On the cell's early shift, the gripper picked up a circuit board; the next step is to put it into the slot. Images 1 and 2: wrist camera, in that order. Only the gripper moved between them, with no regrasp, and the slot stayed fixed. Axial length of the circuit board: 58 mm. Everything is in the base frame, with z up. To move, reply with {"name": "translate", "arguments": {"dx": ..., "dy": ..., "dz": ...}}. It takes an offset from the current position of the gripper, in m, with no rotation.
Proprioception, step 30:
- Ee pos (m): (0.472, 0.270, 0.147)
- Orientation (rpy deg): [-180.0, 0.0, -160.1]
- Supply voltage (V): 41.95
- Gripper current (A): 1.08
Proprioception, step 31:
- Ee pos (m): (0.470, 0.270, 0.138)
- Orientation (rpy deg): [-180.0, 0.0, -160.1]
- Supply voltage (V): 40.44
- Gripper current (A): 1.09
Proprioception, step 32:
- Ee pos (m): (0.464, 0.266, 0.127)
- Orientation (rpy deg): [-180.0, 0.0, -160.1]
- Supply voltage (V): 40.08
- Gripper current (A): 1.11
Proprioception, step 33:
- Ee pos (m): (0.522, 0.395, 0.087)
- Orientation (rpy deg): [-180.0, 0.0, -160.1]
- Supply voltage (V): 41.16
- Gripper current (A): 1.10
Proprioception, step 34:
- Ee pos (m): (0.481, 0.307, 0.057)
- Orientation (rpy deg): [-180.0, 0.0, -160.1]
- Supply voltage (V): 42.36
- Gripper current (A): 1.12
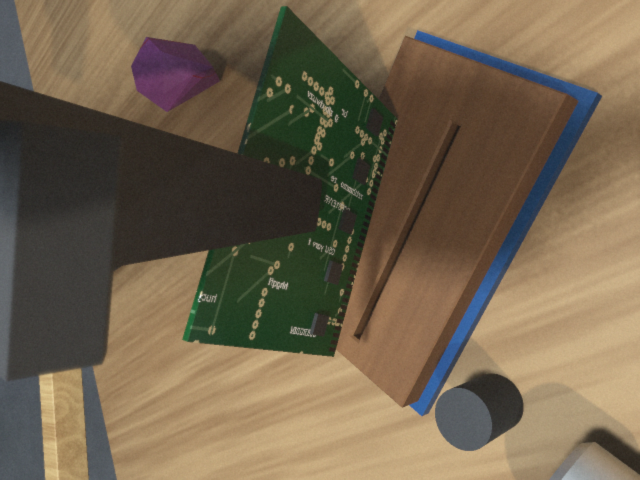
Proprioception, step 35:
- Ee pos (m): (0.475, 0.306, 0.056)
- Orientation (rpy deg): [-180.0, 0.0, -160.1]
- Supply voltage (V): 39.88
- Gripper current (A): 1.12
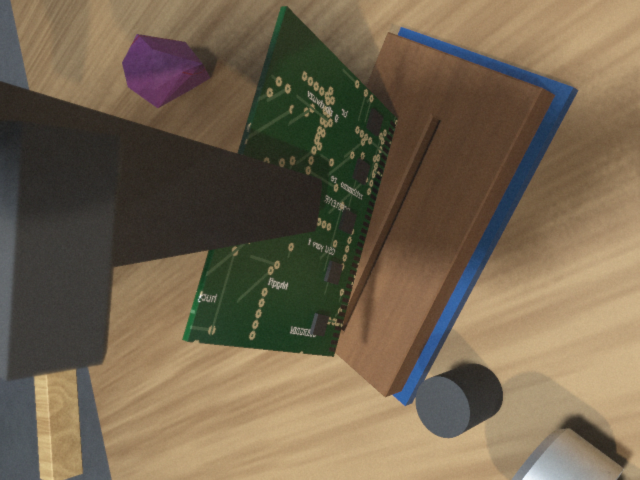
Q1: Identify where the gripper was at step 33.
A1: (0.522, 0.395, 0.087)
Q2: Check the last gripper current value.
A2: 1.12 A
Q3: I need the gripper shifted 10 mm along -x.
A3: {"name": "translate", "arguments": {"dx": -0.010, "dy": 0.000, "dz": 0.000}}
